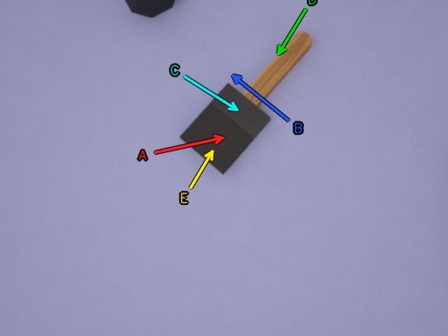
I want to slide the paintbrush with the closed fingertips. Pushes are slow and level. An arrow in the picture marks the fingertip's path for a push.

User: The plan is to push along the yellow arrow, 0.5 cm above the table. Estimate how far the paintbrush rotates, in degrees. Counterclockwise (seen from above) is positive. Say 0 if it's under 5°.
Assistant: 0
